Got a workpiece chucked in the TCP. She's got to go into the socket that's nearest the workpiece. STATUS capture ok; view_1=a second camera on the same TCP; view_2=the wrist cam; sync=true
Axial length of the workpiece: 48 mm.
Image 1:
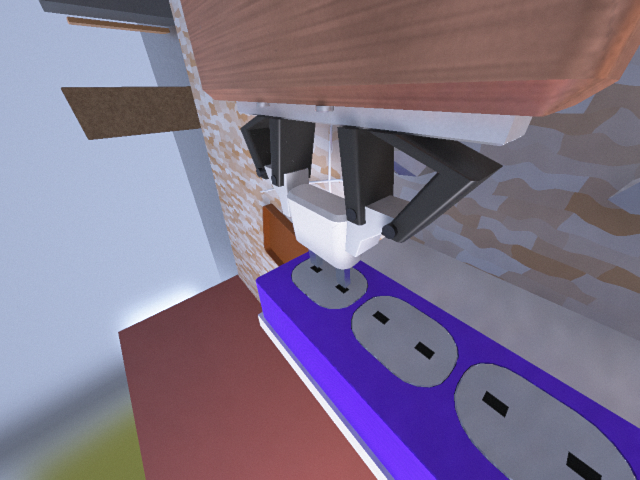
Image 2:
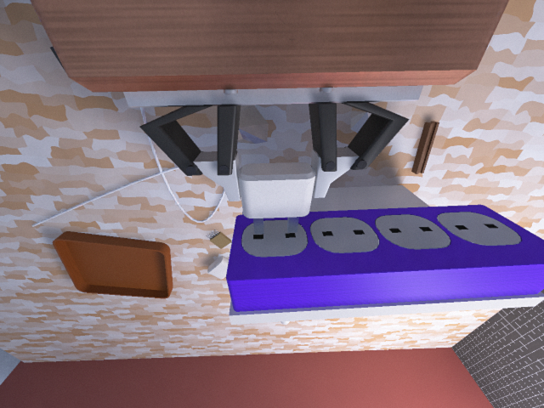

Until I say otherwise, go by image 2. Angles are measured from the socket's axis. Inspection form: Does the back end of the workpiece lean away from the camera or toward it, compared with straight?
The back end leans 7.3° toward the camera.
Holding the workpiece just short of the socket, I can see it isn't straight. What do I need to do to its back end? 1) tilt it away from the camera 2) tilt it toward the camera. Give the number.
1
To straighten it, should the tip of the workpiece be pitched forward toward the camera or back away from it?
The tip should be pitched forward toward the camera.
